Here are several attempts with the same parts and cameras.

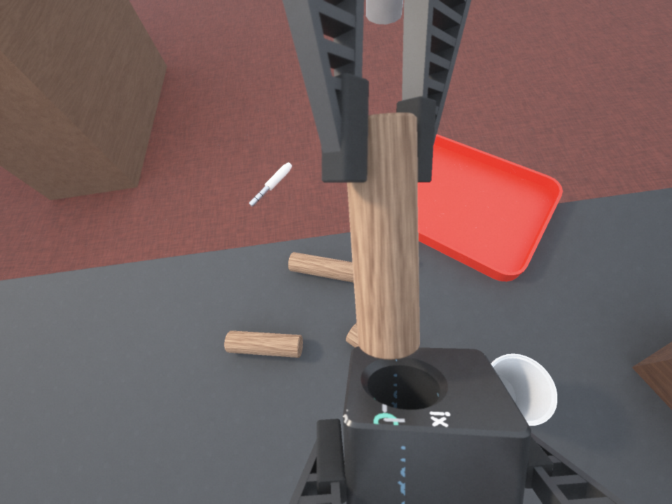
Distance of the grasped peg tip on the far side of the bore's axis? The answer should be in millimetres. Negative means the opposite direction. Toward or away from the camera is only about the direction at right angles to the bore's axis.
3.5
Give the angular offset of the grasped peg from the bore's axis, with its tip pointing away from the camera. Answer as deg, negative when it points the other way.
2
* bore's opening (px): x=403, y=379
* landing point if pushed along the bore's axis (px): x=388, y=371

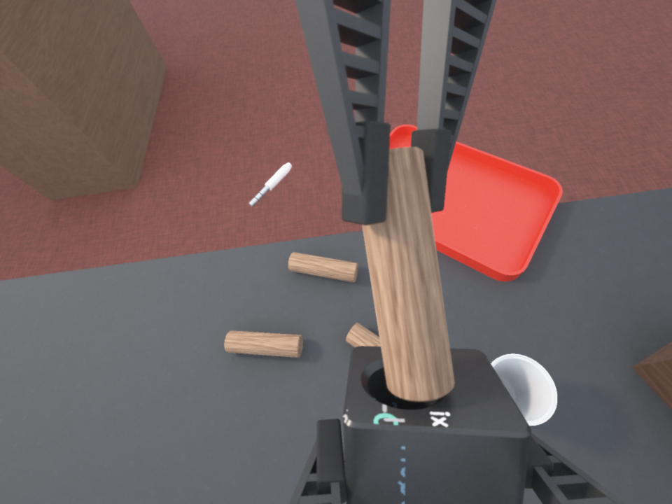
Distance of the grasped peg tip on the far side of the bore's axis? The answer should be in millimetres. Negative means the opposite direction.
-4.0
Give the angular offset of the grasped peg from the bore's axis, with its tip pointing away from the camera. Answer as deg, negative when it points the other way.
-6
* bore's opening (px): x=403, y=379
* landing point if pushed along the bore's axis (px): x=420, y=390

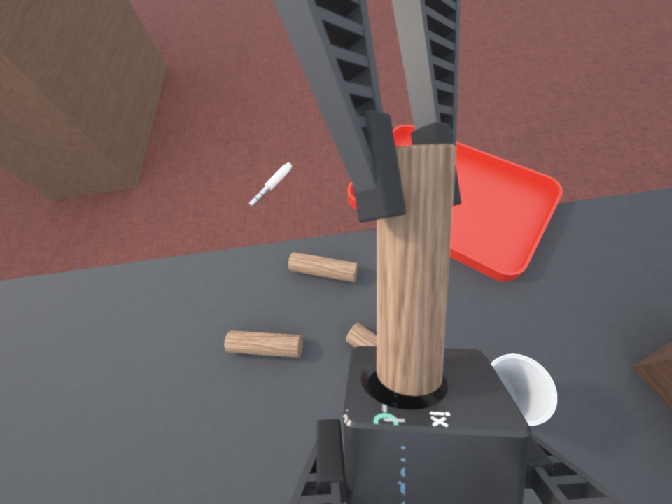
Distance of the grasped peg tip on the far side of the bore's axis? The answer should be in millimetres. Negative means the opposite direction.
-1.1
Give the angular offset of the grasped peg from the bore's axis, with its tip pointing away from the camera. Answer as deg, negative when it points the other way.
2
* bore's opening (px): x=403, y=379
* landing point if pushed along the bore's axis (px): x=408, y=382

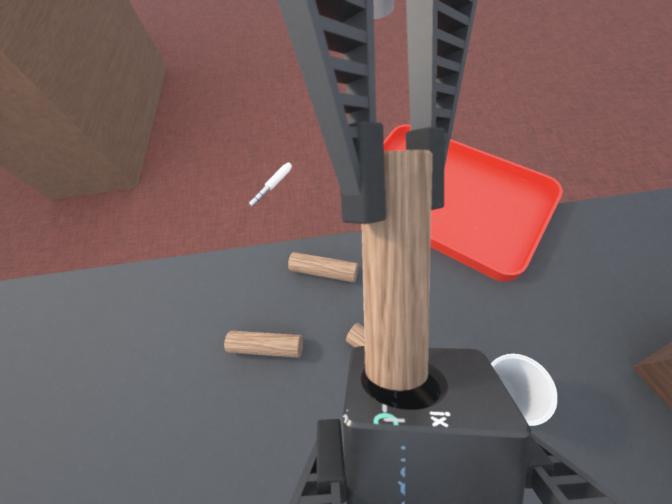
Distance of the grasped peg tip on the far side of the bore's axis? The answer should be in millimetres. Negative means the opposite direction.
1.5
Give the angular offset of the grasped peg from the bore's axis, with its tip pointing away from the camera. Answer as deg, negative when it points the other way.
0
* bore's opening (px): x=403, y=379
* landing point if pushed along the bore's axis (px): x=396, y=376
